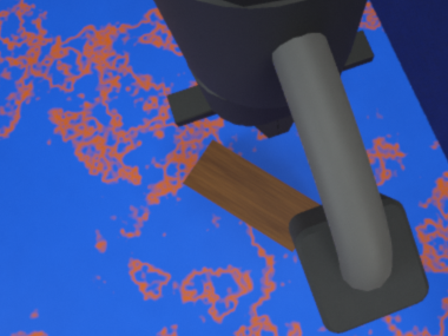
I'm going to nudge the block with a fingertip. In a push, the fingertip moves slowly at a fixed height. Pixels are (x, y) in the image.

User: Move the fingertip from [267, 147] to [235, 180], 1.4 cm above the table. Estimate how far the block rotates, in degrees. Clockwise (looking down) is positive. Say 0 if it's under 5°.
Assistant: -26
